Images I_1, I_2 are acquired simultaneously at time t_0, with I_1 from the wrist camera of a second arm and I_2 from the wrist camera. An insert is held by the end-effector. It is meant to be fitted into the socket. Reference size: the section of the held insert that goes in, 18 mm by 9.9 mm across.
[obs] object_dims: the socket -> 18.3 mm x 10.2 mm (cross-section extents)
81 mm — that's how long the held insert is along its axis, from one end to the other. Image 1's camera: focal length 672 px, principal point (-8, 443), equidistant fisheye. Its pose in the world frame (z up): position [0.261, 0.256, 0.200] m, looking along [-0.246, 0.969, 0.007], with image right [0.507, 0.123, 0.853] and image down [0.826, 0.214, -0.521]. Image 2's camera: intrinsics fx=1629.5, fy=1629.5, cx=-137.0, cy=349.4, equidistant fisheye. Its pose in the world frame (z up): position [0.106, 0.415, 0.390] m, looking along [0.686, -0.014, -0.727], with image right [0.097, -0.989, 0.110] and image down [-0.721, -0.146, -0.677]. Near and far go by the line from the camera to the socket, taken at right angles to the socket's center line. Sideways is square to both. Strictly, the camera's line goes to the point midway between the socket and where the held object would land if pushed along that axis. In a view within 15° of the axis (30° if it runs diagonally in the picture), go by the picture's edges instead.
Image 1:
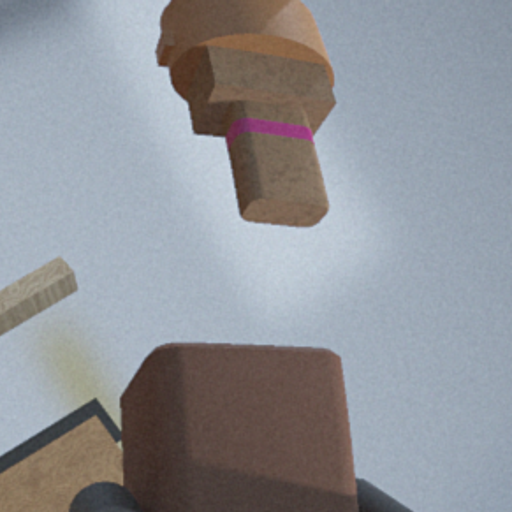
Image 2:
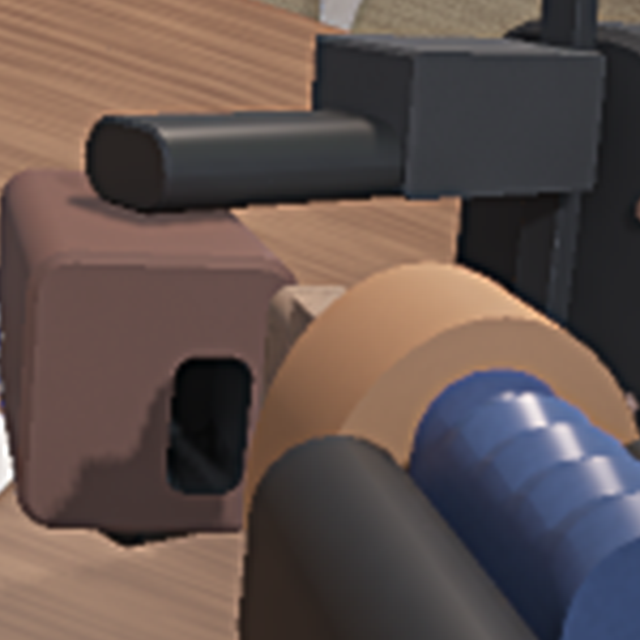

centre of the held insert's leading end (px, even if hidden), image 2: (306, 366)
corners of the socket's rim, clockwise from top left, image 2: (174, 354), (255, 357), (241, 495), (163, 493)
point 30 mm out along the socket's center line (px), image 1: (200, 216)
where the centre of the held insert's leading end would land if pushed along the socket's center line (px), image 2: (249, 296)
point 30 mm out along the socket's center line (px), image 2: (256, 514)
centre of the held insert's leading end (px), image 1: (285, 213)
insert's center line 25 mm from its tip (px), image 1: (263, 114)
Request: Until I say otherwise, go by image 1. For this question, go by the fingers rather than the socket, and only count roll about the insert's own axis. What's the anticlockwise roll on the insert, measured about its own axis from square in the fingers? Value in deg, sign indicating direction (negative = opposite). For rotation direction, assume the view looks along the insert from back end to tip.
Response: 0
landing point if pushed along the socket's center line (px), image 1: (310, 358)
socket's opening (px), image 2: (209, 426)
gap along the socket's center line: 30.0 mm
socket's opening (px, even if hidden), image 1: (218, 361)
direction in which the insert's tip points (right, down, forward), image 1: [0.00, 0.98, -0.20]
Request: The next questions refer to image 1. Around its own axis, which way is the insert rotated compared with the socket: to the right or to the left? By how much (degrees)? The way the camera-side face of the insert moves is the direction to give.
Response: 1° right
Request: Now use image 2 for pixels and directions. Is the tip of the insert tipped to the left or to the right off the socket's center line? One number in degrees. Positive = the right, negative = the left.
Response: -1
